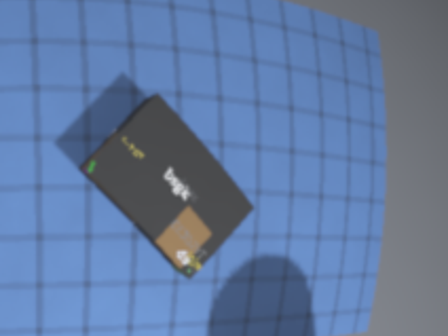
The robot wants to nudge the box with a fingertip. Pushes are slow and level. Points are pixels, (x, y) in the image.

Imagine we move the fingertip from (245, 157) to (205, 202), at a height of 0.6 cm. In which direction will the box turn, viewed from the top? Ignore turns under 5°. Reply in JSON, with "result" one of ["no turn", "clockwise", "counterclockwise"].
{"result": "clockwise"}
